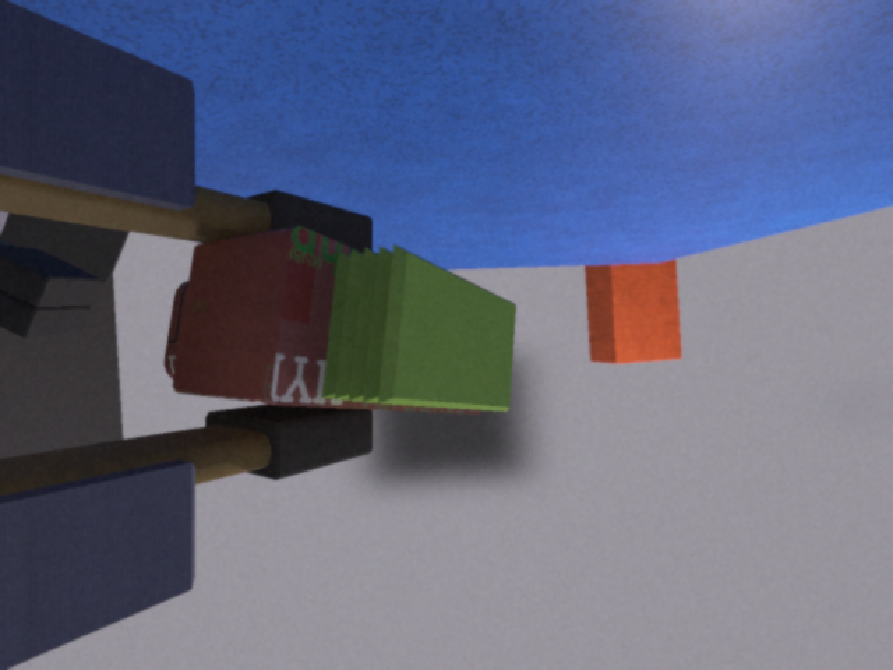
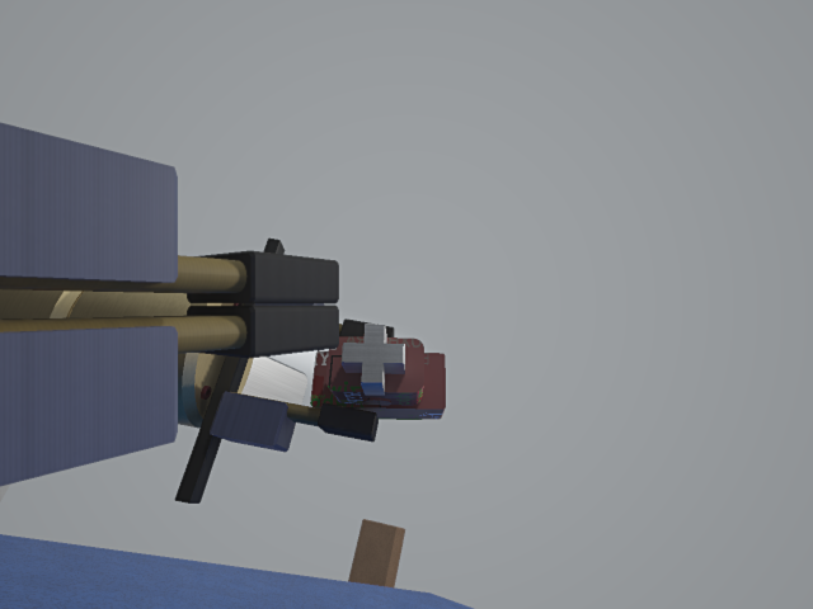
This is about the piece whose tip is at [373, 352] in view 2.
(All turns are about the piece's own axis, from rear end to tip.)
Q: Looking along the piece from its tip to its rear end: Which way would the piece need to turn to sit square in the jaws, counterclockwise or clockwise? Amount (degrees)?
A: clockwise, 9 degrees
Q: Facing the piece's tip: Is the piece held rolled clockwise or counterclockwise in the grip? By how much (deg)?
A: counterclockwise, 9 degrees
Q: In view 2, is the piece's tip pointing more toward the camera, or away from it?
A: toward
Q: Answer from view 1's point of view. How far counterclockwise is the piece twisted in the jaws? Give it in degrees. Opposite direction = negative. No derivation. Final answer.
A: -9
